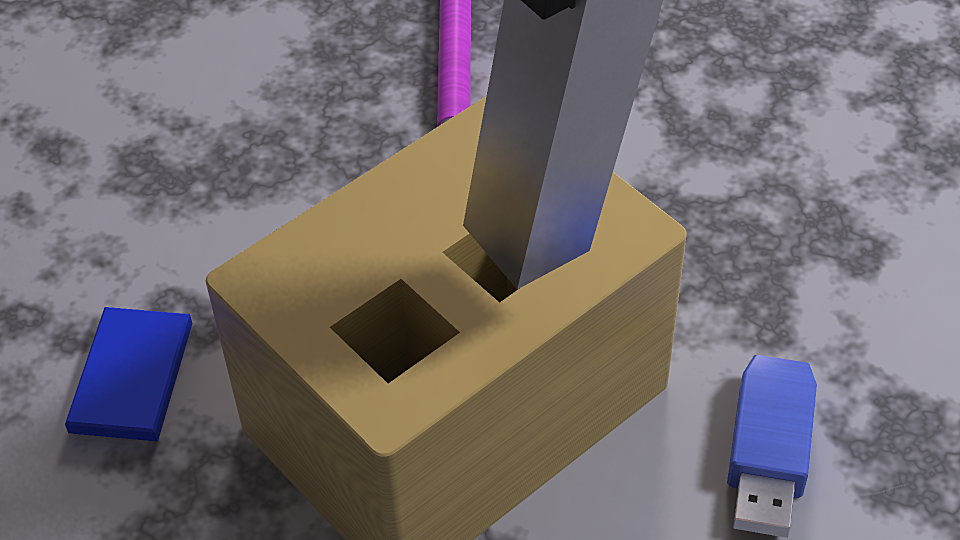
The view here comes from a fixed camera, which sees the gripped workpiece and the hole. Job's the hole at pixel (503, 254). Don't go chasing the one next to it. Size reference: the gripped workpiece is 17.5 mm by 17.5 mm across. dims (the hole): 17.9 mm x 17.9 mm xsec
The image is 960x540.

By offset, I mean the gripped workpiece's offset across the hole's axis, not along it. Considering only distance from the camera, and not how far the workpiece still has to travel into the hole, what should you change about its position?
Move it farther from the camera
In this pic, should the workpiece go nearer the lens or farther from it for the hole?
Farther
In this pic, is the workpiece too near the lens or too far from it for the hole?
Too near
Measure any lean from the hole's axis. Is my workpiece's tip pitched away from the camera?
Yes.
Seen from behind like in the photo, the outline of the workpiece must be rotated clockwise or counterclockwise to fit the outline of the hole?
counterclockwise
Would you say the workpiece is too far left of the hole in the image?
No
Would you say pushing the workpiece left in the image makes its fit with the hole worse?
No
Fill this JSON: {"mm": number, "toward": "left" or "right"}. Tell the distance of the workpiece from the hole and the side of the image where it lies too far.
{"mm": 4.6, "toward": "right"}
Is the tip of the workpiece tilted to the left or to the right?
The tip is tilted to the left.
